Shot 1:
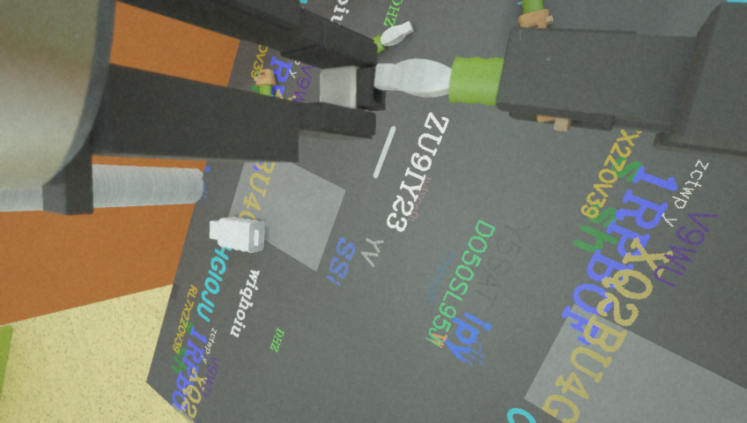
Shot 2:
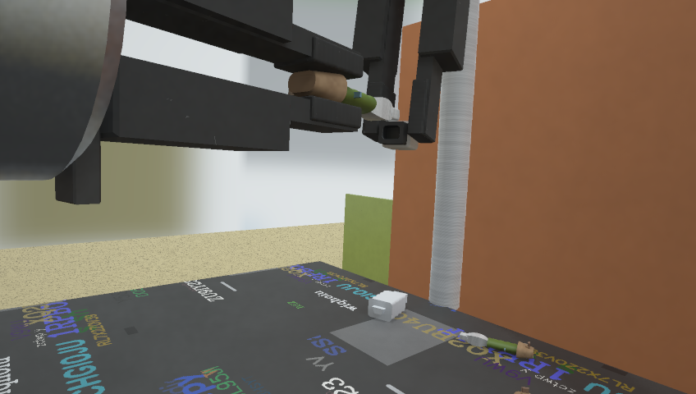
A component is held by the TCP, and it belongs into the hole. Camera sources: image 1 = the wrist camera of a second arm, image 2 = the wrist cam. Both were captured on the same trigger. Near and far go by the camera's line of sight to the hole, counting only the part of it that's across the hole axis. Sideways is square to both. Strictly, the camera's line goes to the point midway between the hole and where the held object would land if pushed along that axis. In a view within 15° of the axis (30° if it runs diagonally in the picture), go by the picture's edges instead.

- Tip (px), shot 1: [379, 76]
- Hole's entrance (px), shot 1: [378, 89]
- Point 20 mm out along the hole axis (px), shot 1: [425, 85]
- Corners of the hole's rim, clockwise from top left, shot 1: [374, 74], [383, 78], [382, 103], [373, 100]
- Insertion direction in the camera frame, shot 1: [-0.87, -0.06, 0.49]
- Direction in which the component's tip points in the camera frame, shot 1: [-0.85, -0.19, 0.48]
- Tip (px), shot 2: [393, 115]
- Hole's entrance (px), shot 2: [390, 132]
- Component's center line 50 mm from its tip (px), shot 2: [338, 95]
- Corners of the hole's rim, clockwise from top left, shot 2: [383, 126], [399, 125], [398, 139], [382, 138]
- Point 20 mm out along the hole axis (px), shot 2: [376, 127]
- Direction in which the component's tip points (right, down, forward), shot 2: [0.58, 0.02, 0.81]
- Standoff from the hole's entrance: 5 mm
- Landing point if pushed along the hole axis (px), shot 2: [396, 117]
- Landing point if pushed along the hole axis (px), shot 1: [367, 78]

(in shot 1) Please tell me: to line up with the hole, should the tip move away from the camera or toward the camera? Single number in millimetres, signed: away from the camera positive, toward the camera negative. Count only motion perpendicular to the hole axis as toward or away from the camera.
8

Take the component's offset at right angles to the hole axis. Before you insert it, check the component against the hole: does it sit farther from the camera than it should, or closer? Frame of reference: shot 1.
Closer

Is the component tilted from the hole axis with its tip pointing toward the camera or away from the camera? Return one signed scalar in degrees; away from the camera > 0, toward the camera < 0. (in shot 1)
2

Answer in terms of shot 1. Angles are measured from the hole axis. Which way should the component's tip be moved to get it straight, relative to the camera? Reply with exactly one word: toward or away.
toward

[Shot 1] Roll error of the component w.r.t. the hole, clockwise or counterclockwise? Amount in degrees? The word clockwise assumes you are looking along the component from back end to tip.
0 deg

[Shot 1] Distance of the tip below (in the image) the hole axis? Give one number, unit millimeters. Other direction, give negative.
-5

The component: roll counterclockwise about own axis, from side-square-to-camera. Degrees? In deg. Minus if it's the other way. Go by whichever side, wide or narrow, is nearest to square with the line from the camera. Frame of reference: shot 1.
-10
